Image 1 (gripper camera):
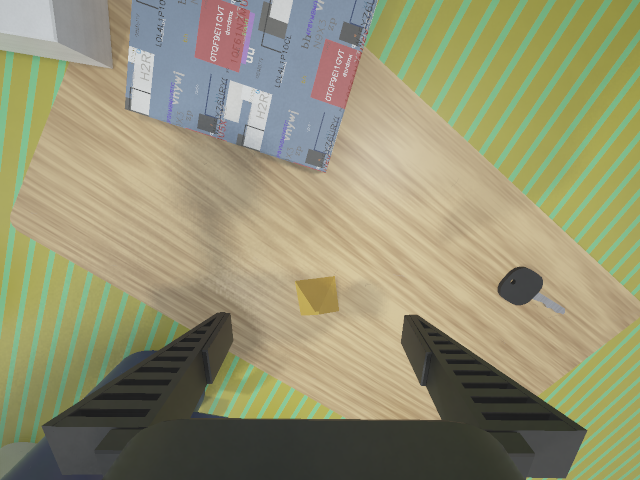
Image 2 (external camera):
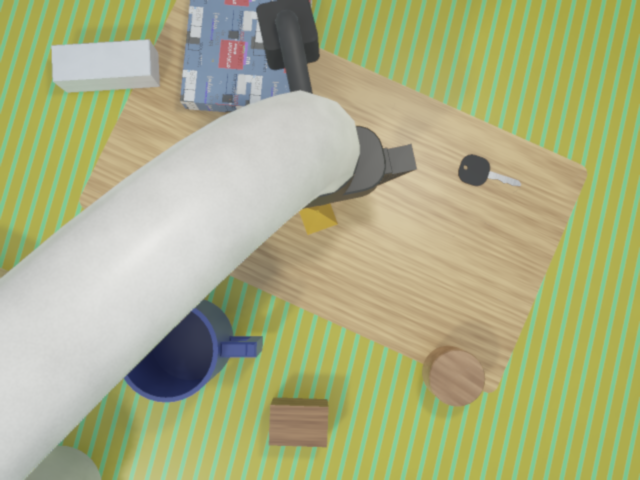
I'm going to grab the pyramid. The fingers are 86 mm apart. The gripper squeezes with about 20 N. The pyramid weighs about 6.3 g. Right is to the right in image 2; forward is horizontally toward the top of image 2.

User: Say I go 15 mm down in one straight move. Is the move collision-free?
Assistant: Yes
